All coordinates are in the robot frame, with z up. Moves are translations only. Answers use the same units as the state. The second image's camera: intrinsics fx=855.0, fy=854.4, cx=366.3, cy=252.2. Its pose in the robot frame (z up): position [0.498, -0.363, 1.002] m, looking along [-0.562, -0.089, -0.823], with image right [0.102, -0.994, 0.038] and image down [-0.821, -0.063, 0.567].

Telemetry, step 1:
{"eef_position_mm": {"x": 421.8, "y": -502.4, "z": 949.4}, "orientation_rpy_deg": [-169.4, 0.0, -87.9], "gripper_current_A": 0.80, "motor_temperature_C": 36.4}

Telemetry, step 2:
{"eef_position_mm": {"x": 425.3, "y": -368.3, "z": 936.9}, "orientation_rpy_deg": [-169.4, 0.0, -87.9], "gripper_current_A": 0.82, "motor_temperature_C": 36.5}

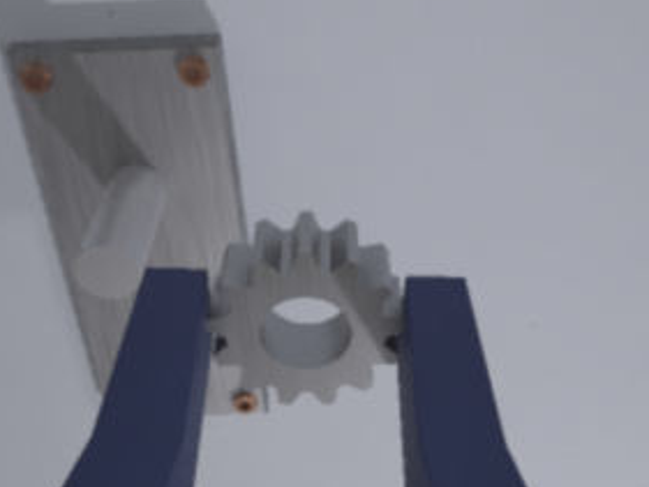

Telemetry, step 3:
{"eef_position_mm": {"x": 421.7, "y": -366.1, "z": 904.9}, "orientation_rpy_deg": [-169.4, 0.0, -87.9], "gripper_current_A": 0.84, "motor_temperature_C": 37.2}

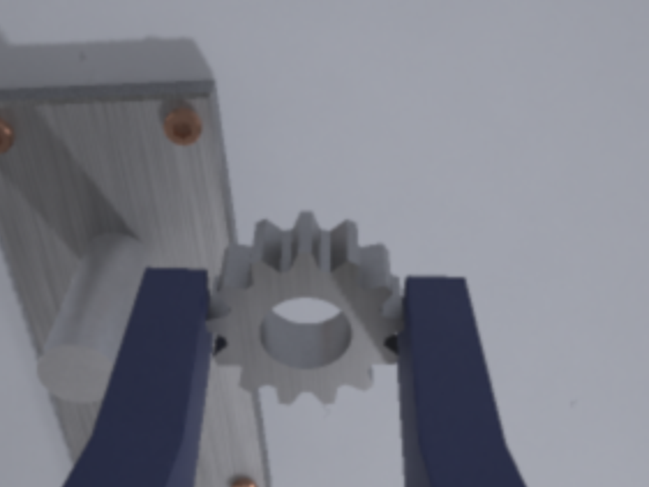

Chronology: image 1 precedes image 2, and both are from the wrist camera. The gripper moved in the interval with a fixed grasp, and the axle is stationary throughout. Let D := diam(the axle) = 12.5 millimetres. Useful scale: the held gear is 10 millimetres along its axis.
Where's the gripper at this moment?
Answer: {"x": 421.7, "y": -366.1, "z": 904.9}
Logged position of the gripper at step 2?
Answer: {"x": 425.3, "y": -368.3, "z": 936.9}
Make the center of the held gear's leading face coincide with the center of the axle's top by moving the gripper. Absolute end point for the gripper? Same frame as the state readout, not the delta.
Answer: {"x": 402.2, "y": -331.0, "z": 904.8}
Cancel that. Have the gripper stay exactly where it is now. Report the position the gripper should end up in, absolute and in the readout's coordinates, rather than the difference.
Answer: {"x": 421.7, "y": -366.1, "z": 904.9}
